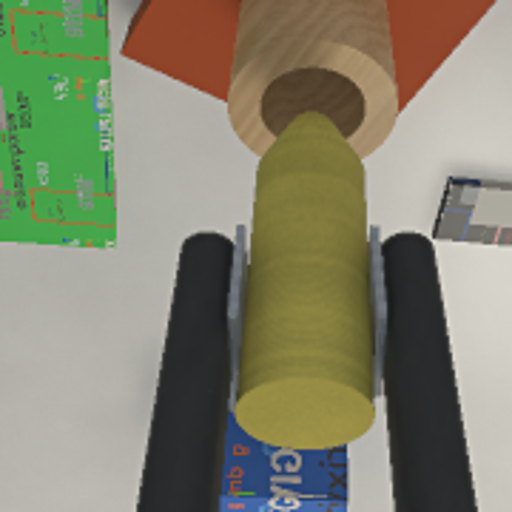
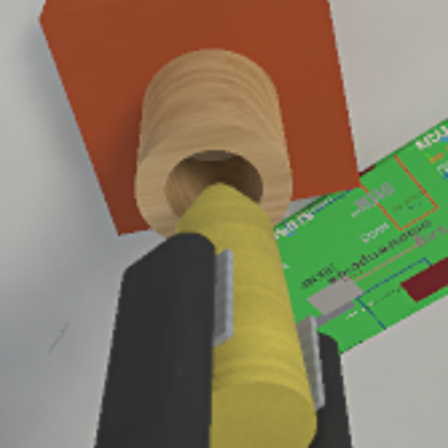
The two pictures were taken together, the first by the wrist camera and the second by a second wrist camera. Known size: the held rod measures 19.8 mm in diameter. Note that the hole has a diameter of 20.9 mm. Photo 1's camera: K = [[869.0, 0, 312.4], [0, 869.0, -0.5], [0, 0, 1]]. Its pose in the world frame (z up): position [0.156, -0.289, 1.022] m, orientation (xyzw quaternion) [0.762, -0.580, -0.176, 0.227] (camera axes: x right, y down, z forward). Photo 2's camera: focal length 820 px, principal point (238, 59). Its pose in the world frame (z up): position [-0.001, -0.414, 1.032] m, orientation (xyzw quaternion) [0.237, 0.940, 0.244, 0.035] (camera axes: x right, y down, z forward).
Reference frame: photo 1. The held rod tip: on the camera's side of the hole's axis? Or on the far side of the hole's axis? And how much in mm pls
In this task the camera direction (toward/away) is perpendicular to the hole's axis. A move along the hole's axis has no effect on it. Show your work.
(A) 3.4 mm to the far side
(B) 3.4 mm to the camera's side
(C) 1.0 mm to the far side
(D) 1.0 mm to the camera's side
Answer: Photo 1: tip at (311, 128), hole at (312, 109)
Photo 2: tip at (218, 201), hole at (214, 190)
Let g be the gap along the axis, d the offset away from photo 1's camera, and s the offset to the right in photo 1
s ≈ -0.1 mm
In photo 1 it looks 3.6 mm out along the axis: 0.65 g + 0.76 d = 3.6
In photo 2 it looks 2.2 mm out along the axis: 0.61 g - 0.53 d - 0.59 s = 2.2
Solving: g = 4.4 mm, d = 1.0 mm
Answer: C
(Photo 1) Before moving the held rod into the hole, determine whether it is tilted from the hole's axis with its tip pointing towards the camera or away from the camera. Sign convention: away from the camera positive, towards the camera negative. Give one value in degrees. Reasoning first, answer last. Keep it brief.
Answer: If it were straight, the held rod would be seen about 42° from end-on
It's seen about 45° from end-on
Its tail end leans 45 - 42 = 3° away from the camera, so its tip points towards the camera
Answer: -3
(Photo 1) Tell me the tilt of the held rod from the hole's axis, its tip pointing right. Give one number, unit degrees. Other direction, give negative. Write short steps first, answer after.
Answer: Tip at (311, 128)
50 mm back along its center line: (306, 373)
If it were straight, that would be at (309, 360)
The difference has a component of 3.5 px left
At about 6.86 px/mm, that's 3.5 / 6.86 = 0.5 mm
Its tail end leans asin(0.5 / 50) = 1° that way, so its tip points right
Answer: 1
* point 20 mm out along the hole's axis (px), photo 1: (312, 183)
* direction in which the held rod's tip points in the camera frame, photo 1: [0.02, -0.60, 0.80]
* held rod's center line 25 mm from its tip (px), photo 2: (230, 283)
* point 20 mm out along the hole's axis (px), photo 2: (216, 254)
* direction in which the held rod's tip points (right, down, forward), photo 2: [-0.10, -0.44, 0.89]
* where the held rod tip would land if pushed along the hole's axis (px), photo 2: (218, 188)
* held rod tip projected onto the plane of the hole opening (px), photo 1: (312, 113)
